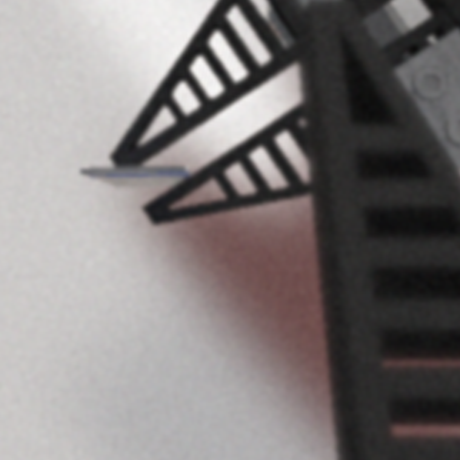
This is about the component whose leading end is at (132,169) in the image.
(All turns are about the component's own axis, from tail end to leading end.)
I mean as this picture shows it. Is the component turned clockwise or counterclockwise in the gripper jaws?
Clockwise
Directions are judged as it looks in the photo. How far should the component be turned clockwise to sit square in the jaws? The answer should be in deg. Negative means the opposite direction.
-32
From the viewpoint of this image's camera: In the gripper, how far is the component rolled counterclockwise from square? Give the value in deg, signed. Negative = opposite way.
-32
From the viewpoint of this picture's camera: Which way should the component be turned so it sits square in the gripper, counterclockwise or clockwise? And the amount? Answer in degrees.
32° counterclockwise
